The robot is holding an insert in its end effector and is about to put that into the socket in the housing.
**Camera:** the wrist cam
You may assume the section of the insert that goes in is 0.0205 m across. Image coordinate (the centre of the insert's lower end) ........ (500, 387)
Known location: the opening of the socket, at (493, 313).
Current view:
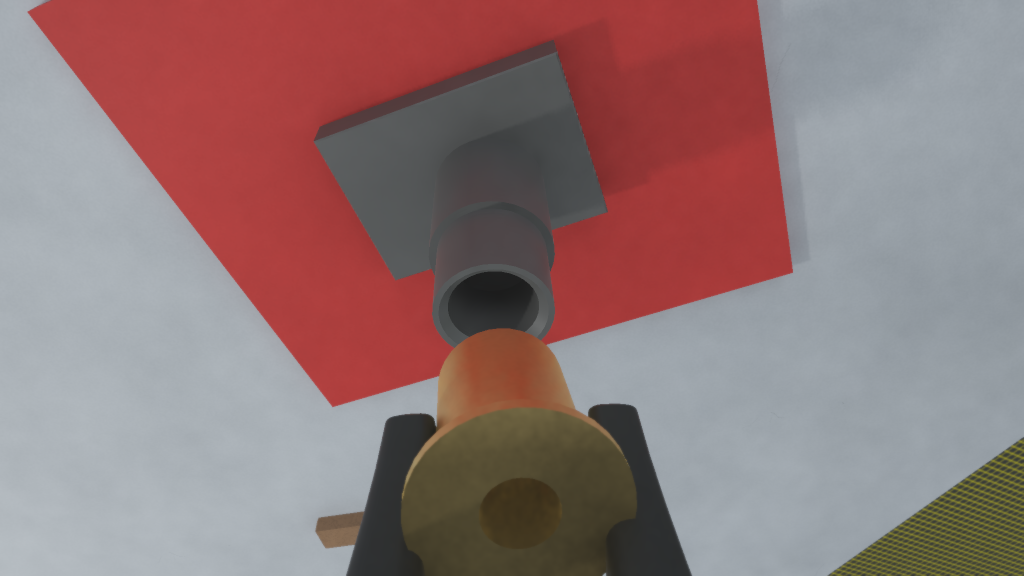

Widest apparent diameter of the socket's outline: 92 px
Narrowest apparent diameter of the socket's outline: 70 px
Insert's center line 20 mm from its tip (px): (510, 452)
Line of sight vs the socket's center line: 40°
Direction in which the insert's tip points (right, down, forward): [-0.09, -0.30, 0.95]
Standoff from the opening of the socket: 40.3 mm
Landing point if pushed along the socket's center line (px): (495, 247)
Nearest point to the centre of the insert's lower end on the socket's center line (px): (498, 458)
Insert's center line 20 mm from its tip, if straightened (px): (504, 490)
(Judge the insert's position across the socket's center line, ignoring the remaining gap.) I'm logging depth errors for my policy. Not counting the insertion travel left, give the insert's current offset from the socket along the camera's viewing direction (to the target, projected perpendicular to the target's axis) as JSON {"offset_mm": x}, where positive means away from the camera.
{"offset_mm": -18.1}
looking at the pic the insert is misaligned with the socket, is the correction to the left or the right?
to the left
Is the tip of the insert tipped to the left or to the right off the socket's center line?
Left
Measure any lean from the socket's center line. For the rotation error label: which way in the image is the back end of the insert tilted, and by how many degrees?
Right, 3°
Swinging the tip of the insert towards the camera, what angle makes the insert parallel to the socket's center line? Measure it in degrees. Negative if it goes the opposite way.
20
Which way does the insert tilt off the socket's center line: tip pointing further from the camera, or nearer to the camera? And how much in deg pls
20° further
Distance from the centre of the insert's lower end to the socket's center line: 18.1 mm
